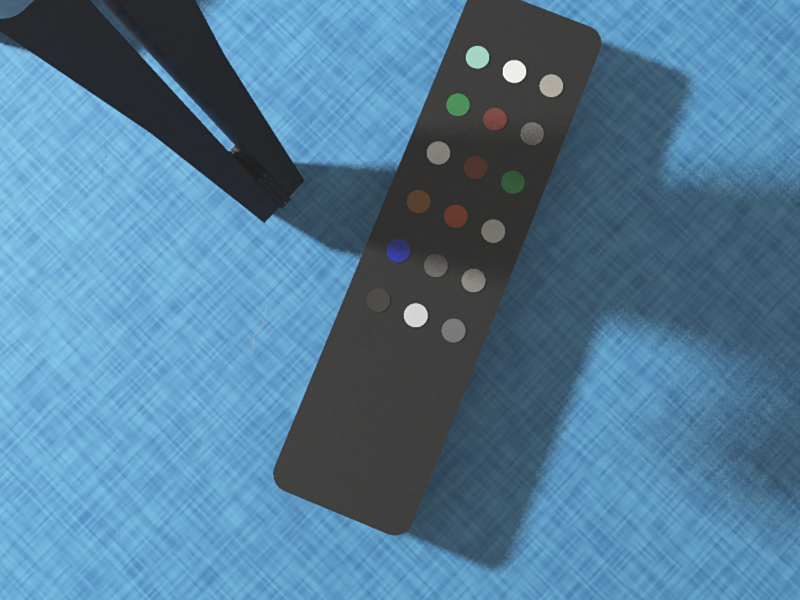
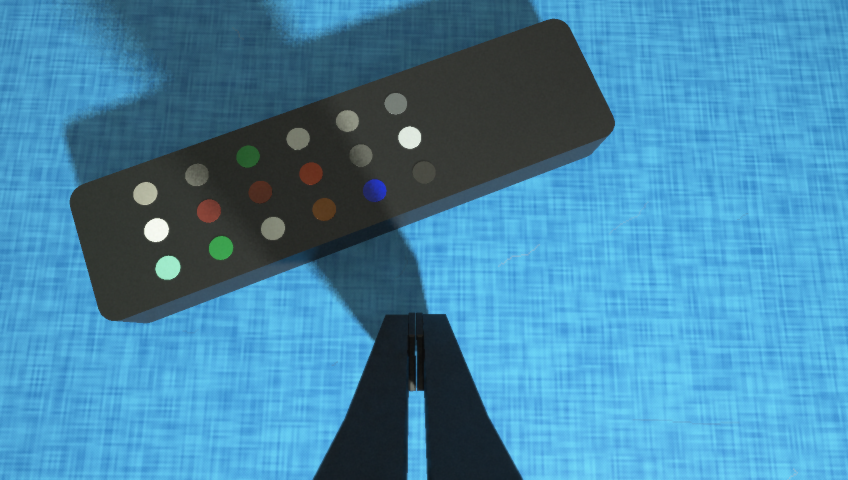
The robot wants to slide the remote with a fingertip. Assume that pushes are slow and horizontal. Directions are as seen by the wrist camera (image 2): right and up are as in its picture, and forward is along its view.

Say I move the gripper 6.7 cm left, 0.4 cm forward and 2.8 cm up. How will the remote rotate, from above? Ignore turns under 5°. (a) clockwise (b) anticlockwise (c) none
a
